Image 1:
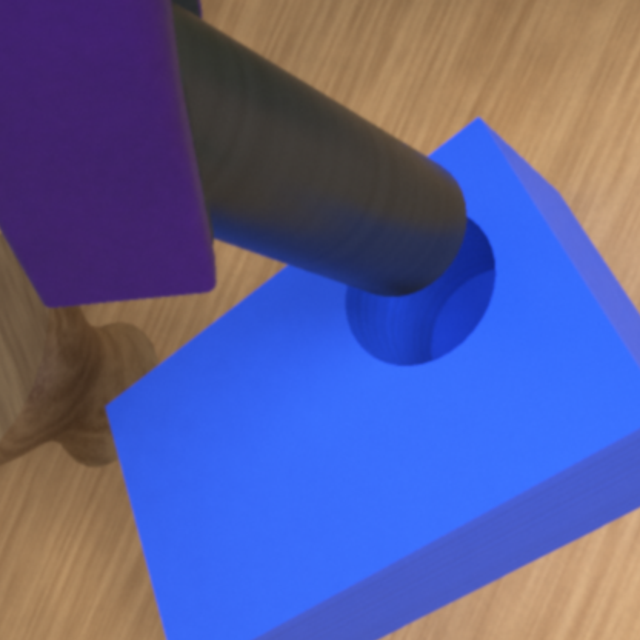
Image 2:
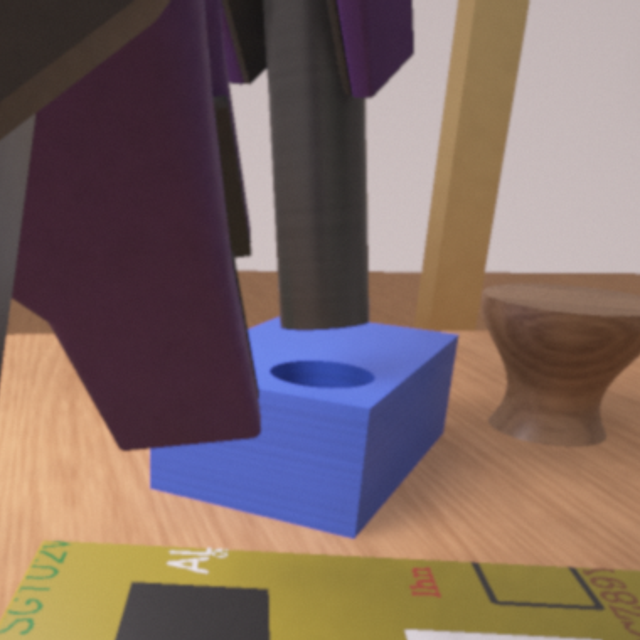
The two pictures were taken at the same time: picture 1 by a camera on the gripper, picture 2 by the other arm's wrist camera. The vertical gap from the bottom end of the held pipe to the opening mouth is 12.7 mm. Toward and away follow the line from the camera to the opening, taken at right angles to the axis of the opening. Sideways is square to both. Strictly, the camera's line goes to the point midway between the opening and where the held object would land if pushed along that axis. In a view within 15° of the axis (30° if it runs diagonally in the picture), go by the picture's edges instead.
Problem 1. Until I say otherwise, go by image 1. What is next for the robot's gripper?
Swing the held pipe's back end 5° toward the top of the picture and 7° further from the camera, pivoting on its tip. Shift the held pipe 0.6 cm toward the bottom of the picture. Then push it straight in.
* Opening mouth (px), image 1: (416, 286)
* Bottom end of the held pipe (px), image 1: (398, 226)
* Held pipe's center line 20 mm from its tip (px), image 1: (320, 190)
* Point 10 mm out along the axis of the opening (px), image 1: (381, 264)
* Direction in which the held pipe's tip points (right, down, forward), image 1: [0.66, 0.12, 0.74]
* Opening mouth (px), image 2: (322, 373)
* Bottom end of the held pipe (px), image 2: (324, 324)
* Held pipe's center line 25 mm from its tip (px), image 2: (320, 204)
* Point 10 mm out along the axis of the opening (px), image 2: (325, 331)
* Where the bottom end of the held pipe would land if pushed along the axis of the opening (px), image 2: (319, 379)
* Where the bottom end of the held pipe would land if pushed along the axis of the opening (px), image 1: (442, 257)

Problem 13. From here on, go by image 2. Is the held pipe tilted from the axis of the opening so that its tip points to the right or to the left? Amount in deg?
Right, 7°
